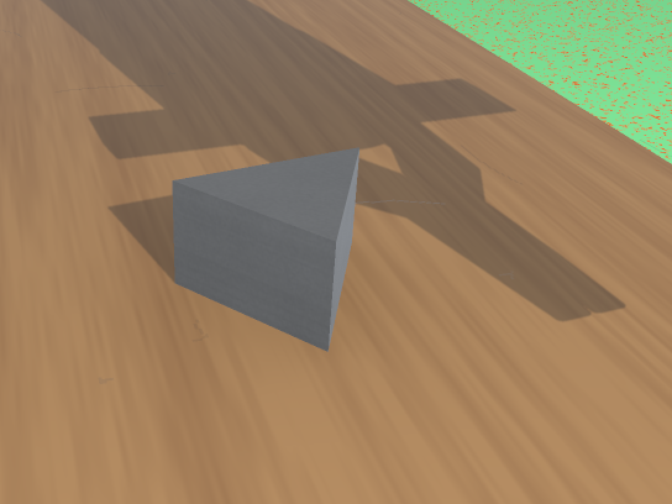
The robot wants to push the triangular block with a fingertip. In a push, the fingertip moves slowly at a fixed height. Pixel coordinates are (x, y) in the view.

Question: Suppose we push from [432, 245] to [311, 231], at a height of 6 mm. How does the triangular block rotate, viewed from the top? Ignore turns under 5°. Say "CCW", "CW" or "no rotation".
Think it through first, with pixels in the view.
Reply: In the view, it goes mostly left.
The center of mass is at [287, 239]. Projected to the push's height, it's at [286, 264].
The push's line passes above the center of mass.
Pushing left, above the center of mass, turns it counterclockwise.
Answer: CCW
